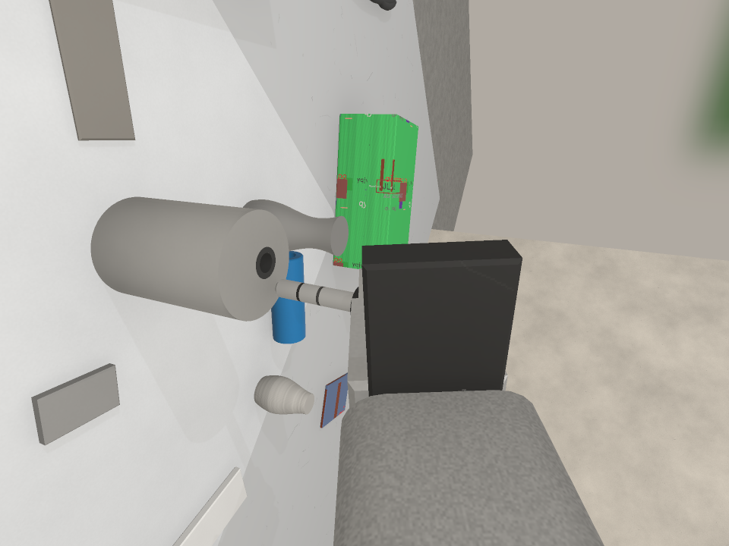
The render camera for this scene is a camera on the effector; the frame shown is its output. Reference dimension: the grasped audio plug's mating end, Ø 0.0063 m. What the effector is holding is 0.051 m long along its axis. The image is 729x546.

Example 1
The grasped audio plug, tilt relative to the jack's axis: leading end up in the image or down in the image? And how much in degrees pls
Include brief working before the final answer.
Leading end at (279, 287)
20 mm back along its center line: (330, 297)
If it were straight, that would be at (330, 297)
The difference has a component of 0.6 px down in the image
At about 3.07 px/mm, that's 0.6 / 3.07 = 0.2 mm
Its rear end leans asin(0.2 / 20) = 1° that way, so its leading end points up in the image
=> Up, 1 deg
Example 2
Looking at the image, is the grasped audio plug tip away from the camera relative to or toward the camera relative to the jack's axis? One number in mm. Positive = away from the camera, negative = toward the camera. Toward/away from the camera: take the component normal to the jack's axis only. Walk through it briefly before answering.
Leading end at (279, 287), jack at (266, 263)
Gap along the axis ≈ 2.8 mm
Pushed straight in, it lands at (272, 286)
Its miss has a component of 10.5 px away from the camera
Scale that way ≈ 1.7 px/mm
Offset = 10.5 / 1.7 = 6.2 mm
=> 6.2
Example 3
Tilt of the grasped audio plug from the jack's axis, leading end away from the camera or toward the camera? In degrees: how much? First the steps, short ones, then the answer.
Leading end at (279, 287)
20 mm back along its center line: (330, 297)
If it were straight, that would be at (330, 297)
The difference has a component of 0.7 px toward the camera
At about 1.31 px/mm, that's 0.7 / 1.31 = 0.5 mm
Its rear end leans asin(0.5 / 20) = 1° that way, so its leading end points away from the camera
=> Away, 1 deg
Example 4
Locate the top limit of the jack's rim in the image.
(267, 252)
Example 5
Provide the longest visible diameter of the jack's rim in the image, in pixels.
20 px
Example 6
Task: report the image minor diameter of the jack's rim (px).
12 px
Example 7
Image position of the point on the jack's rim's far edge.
(271, 264)
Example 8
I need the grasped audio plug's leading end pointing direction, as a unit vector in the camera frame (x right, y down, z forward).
[-0.91, -0.15, 0.38]
